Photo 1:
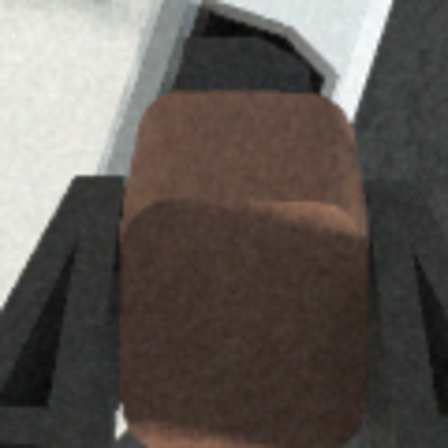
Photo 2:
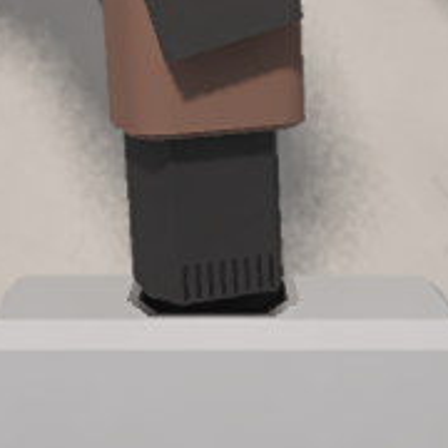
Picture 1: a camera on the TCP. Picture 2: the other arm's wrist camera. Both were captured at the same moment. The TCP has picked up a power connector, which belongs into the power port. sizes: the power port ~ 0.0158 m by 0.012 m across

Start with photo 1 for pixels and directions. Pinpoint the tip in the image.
(245, 118)
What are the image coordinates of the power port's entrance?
(245, 113)
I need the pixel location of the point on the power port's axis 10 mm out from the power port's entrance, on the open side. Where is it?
(245, 152)
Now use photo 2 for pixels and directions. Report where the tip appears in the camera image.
(213, 284)
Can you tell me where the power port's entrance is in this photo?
(213, 296)
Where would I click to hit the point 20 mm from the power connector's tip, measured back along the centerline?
(203, 96)
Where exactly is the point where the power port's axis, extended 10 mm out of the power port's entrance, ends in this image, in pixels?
(213, 204)
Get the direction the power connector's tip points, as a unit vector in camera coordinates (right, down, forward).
[0.05, 0.99, 0.12]
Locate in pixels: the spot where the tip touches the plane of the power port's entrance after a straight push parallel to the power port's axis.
(213, 296)
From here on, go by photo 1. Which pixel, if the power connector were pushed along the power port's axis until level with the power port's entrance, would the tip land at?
(245, 113)
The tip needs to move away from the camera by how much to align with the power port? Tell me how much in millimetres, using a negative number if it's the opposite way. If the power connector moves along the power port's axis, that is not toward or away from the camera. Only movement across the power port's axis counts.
0.0
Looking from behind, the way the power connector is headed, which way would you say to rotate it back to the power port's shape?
Clockwise.
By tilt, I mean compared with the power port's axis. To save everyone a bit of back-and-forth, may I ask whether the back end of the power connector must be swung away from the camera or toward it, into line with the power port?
Toward
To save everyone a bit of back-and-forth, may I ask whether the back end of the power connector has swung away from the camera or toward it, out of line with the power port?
Away
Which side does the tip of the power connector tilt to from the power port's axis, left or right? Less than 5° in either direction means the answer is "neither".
neither
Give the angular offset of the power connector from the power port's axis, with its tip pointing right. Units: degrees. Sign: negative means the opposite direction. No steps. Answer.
1
